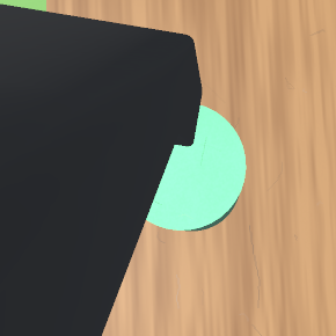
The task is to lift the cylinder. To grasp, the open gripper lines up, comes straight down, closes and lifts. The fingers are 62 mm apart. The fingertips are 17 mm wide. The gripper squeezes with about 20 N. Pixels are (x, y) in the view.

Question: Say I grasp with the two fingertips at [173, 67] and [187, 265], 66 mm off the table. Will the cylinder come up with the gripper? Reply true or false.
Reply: true
